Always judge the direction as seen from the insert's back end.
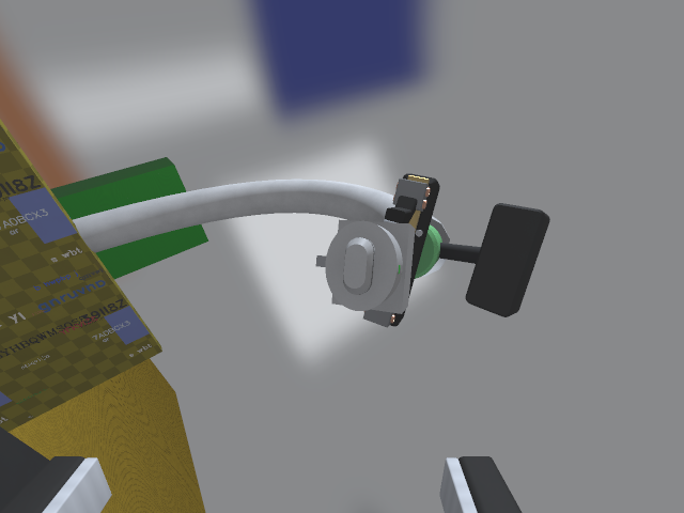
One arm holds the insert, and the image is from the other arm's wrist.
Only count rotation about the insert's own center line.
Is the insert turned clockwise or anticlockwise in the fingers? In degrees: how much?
Clockwise, 11°
